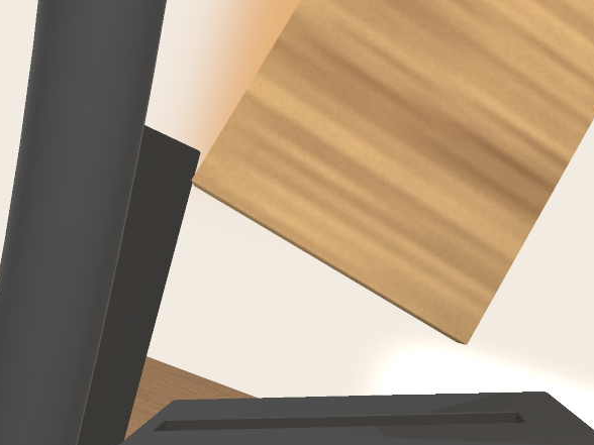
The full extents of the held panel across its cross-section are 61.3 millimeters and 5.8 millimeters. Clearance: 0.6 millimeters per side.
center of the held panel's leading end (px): (332, 266)
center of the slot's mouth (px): (340, 420)
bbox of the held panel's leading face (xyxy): [190, 180, 466, 345]
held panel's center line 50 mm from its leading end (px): (457, 52)
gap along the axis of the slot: 26 mm
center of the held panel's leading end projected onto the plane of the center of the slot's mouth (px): (335, 398)

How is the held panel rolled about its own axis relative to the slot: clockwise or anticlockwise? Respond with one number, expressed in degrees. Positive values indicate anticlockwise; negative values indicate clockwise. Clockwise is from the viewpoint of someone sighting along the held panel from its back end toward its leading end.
9

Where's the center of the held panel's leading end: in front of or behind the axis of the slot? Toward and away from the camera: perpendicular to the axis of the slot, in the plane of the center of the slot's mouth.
behind

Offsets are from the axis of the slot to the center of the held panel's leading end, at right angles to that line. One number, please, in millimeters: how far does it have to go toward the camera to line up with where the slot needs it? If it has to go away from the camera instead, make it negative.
+17 mm

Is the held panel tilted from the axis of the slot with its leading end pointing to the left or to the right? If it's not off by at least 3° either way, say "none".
left

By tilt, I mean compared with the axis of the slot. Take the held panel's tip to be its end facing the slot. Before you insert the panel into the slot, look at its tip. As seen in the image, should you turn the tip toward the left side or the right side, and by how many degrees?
The right side, 32 degrees

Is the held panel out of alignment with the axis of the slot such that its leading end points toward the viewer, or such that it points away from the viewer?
toward

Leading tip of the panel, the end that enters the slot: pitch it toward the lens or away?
Away
